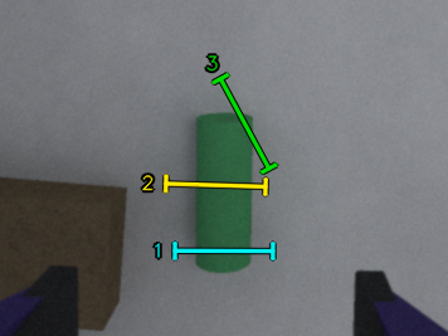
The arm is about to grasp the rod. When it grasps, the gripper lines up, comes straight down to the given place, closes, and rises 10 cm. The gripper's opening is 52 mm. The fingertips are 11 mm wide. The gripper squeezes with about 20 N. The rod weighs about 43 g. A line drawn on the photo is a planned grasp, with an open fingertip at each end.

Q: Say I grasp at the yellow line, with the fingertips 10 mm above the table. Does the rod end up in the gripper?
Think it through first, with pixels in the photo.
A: Open fingertips: (165, 183) and (265, 186)
Way in: clear.
The fingers overlap it by 19 mm from their tips.
Width at the pads: 28 mm
Once gripped, the pads press on it head-on.
Weight: about 43 g
Center of mass: (224, 189), 1 mm horizontally from the middle of where it's gripped
The pads can hold that.
Answer: Yes
